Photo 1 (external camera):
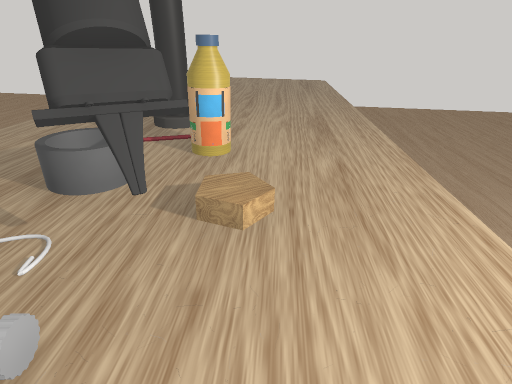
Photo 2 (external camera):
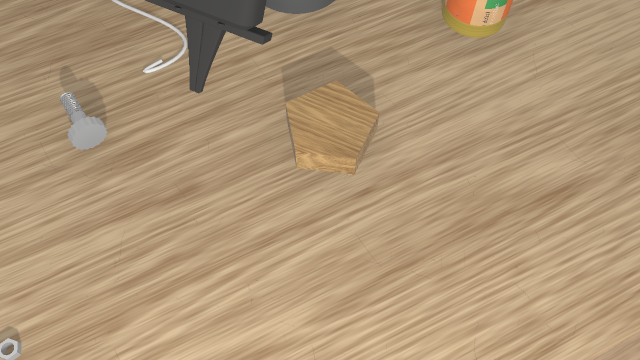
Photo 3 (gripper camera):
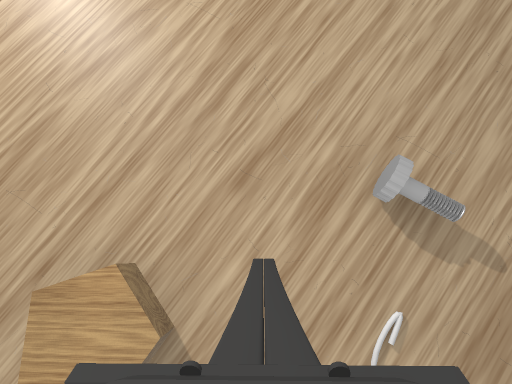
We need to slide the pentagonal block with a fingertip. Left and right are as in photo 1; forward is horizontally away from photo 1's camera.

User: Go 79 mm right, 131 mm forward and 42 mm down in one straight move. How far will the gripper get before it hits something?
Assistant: About 112 mm
